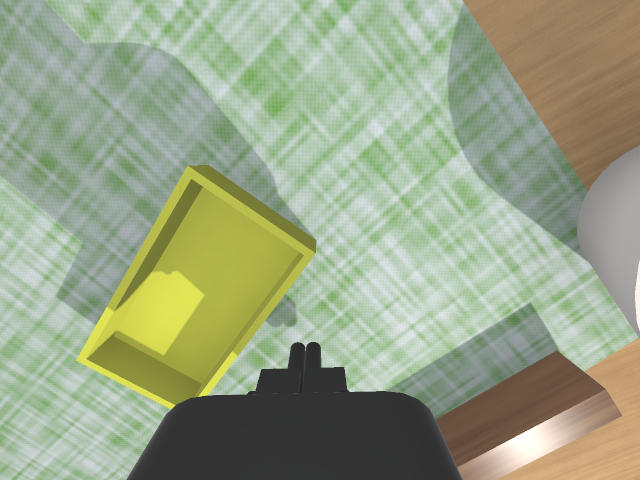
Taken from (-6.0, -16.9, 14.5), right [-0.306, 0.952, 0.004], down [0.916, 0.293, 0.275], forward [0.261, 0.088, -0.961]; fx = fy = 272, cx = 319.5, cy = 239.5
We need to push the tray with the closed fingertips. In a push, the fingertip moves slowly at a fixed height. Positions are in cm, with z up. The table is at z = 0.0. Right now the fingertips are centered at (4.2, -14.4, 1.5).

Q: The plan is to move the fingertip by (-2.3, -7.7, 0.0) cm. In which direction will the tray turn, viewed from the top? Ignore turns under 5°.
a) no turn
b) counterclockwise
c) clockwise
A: b

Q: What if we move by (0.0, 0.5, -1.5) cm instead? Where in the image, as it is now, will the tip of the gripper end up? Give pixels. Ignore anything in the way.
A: (315, 341)

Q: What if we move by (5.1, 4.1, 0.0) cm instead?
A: (345, 437)

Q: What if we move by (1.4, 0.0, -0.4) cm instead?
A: (299, 368)

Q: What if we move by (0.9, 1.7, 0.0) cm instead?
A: (329, 375)

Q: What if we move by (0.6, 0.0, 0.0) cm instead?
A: (303, 363)
